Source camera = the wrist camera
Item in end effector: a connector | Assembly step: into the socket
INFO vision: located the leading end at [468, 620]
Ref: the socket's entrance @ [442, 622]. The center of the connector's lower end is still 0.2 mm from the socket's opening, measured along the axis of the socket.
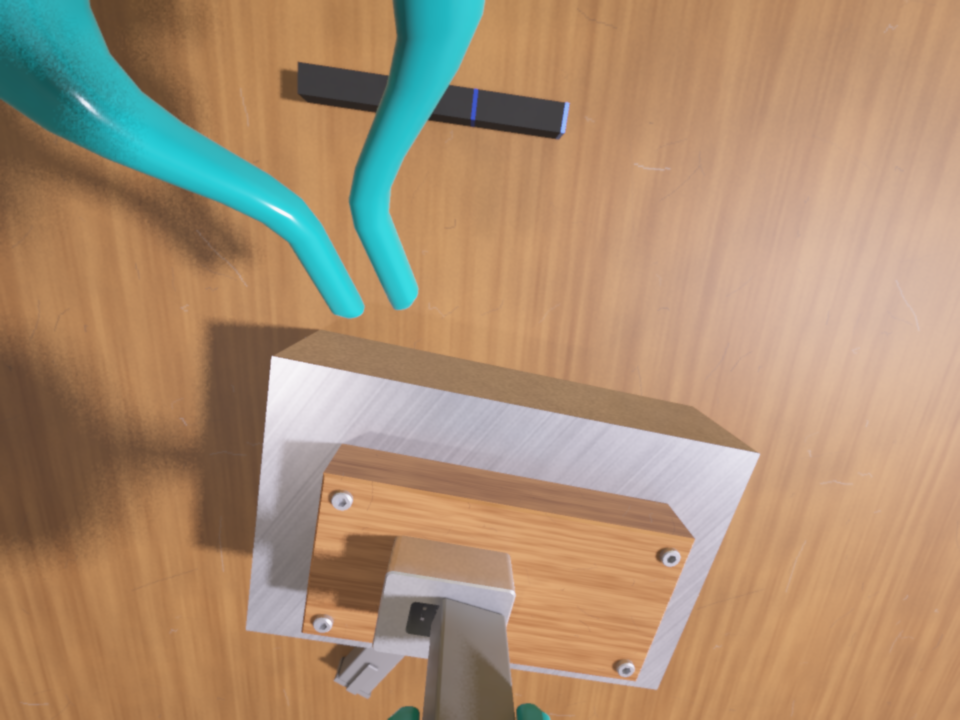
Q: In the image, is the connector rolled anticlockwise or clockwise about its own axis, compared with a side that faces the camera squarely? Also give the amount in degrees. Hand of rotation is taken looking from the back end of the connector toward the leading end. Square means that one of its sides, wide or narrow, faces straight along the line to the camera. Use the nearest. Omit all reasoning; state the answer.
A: Clockwise, 21.2°
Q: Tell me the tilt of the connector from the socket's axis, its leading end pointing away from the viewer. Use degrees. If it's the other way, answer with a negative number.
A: 0.0
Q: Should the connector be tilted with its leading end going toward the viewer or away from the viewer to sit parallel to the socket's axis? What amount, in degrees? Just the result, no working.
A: 0.0°
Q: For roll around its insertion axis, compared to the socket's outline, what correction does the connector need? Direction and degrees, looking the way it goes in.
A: Counterclockwise 9.1°
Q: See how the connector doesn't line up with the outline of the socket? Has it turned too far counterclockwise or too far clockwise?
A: clockwise
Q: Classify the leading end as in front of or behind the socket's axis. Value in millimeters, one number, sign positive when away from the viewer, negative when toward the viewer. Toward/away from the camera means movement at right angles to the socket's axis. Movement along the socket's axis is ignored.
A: -1
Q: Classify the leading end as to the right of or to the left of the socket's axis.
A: Right
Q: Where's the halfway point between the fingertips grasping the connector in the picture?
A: [468, 713]
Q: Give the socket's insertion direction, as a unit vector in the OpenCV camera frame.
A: [-0.03, -0.26, 0.96]
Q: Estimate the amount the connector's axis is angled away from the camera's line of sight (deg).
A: 47.5°
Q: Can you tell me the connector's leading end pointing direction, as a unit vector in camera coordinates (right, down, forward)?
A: [-0.03, -0.26, 0.96]
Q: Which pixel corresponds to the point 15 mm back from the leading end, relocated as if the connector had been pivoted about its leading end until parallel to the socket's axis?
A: [468, 689]
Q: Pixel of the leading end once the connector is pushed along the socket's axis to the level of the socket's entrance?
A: [468, 619]
